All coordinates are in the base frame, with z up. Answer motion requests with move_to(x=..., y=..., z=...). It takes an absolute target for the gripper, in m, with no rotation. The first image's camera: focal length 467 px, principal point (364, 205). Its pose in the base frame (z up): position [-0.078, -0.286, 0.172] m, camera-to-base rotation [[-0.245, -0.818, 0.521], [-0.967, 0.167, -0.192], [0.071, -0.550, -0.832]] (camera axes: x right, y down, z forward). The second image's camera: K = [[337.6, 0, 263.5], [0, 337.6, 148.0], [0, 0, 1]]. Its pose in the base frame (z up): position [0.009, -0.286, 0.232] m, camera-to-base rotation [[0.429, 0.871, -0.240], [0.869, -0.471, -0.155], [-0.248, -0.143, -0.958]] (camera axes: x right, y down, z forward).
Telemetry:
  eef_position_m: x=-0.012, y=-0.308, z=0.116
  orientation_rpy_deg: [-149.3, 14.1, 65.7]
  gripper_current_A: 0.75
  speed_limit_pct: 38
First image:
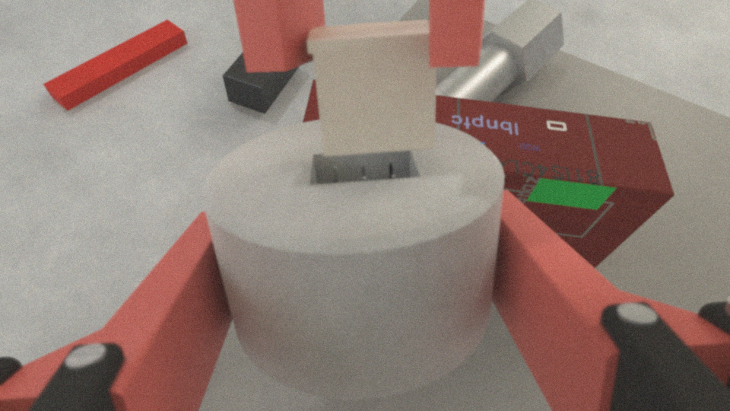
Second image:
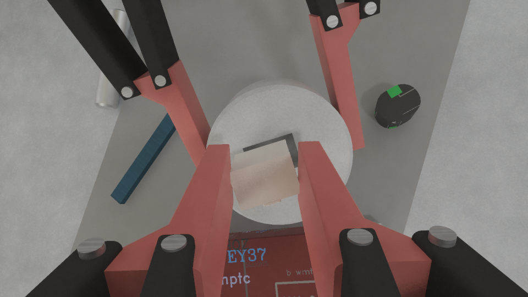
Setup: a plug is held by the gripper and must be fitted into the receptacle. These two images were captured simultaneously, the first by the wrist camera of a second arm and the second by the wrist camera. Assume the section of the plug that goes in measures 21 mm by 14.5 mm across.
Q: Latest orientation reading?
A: [-149.3, 14.1, 65.7]
